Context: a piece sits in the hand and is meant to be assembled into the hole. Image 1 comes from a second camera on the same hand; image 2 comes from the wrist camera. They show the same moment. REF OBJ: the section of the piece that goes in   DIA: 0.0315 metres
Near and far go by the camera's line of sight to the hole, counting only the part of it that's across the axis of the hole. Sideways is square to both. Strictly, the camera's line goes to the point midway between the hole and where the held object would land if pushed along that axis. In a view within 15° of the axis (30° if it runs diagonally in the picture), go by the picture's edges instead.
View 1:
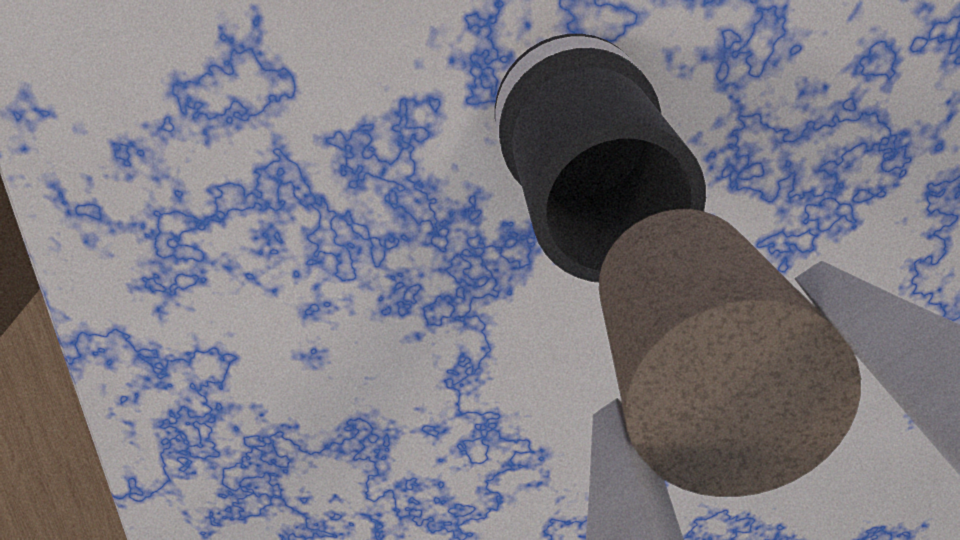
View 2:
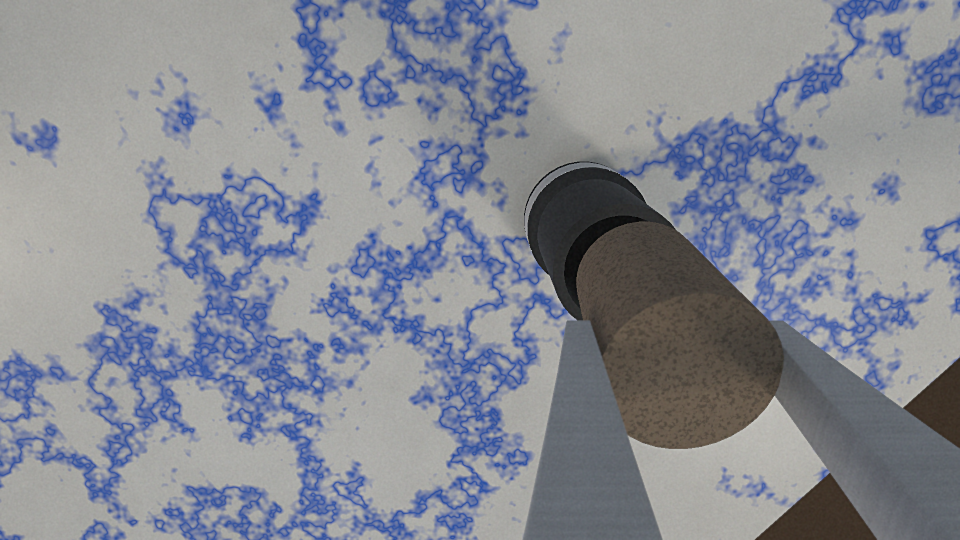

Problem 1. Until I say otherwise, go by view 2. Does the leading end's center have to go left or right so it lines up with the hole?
right
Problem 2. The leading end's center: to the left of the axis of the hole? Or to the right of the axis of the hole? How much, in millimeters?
2.2 mm left
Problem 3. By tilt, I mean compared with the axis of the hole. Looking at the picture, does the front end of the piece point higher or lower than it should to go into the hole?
higher
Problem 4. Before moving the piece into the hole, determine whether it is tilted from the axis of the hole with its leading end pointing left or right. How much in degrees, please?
1.0° right
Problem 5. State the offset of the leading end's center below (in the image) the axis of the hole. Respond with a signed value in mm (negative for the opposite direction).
-6.1
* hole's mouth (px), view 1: (618, 207)
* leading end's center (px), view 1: (676, 282)
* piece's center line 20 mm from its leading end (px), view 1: (703, 333)
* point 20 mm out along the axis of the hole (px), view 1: (640, 251)
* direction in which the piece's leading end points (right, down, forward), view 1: [0.00, -0.41, 0.91]
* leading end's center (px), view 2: (637, 279)
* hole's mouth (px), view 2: (619, 270)
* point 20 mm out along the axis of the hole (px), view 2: (637, 293)
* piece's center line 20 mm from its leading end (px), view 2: (659, 319)
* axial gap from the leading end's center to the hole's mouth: 26.7 mm
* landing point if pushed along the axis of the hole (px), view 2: (613, 249)
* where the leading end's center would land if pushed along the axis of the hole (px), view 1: (642, 220)
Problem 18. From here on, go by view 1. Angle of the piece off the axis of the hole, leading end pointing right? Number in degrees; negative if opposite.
0.2
